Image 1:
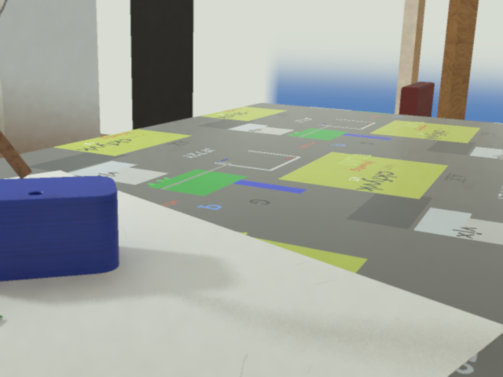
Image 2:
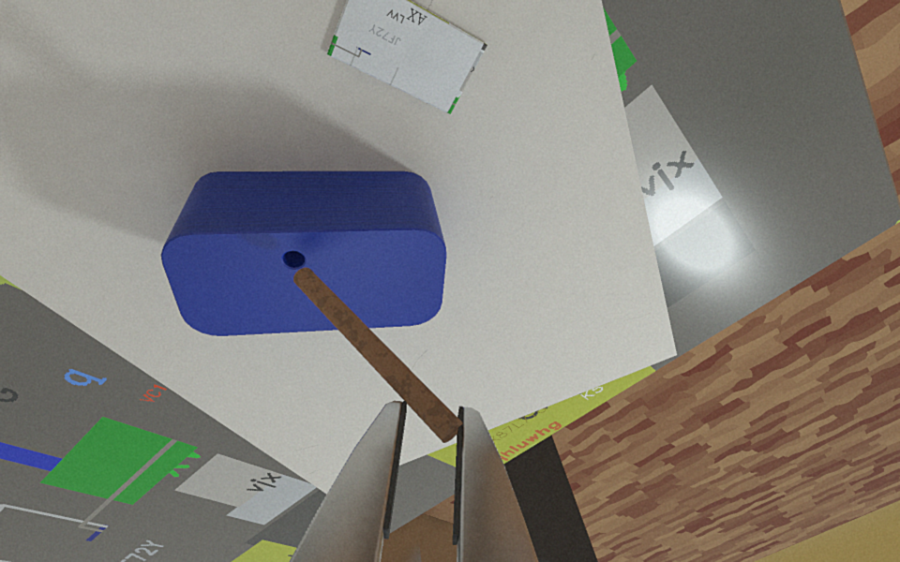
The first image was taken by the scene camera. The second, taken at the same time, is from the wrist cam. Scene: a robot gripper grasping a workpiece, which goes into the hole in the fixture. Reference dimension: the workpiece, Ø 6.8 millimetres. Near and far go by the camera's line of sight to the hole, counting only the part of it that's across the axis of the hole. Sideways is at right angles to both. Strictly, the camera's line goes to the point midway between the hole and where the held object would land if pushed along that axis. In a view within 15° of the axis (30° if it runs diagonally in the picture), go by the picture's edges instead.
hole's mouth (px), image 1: [35, 193]
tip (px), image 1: [26, 175]
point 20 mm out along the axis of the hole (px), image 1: [33, 155]
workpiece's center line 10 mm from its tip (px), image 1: [14, 159]
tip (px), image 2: [302, 276]
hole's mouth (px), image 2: [293, 260]
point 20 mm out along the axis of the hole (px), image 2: [288, 298]
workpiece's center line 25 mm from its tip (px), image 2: [345, 320]
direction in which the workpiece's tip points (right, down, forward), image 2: [-0.66, -0.53, 0.54]
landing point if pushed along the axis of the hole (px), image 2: [305, 258]
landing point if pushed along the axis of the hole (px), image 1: [27, 193]
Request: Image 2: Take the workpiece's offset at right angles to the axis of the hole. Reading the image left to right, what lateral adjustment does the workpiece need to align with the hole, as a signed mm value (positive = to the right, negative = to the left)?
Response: -3.6 mm
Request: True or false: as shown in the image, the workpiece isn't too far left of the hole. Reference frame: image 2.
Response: True
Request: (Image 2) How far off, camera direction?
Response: 1.5 mm too close to the camera.
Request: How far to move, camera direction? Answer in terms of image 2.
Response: 1.5 mm away from the camera.
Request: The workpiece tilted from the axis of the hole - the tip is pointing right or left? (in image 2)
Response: left
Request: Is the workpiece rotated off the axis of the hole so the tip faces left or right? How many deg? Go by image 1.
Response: 33° right
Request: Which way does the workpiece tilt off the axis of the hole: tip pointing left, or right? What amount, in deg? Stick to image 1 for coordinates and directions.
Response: 33° right
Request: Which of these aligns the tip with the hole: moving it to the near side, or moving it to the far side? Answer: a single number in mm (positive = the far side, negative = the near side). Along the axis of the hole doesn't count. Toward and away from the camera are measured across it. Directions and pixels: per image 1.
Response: 0.5
